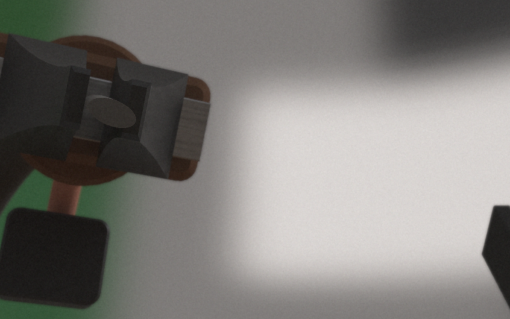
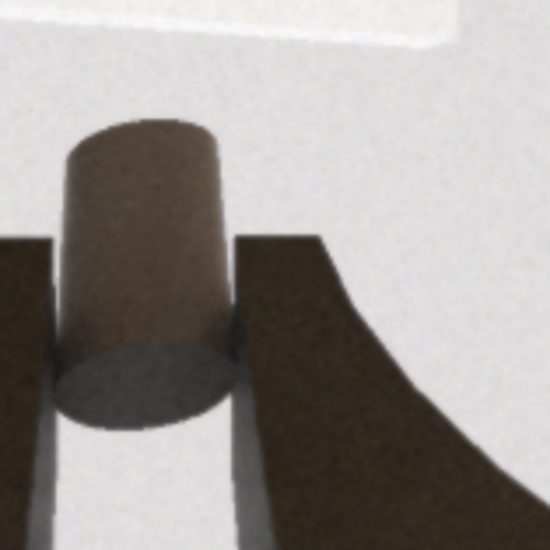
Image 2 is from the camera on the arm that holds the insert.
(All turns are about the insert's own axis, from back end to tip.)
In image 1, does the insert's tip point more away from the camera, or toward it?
Toward
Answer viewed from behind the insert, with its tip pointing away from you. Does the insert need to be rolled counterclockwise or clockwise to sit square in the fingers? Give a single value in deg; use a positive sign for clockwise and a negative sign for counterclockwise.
10
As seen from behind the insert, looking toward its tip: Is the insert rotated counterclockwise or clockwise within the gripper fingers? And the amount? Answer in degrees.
10° counterclockwise
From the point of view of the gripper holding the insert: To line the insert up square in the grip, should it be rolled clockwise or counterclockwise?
Clockwise
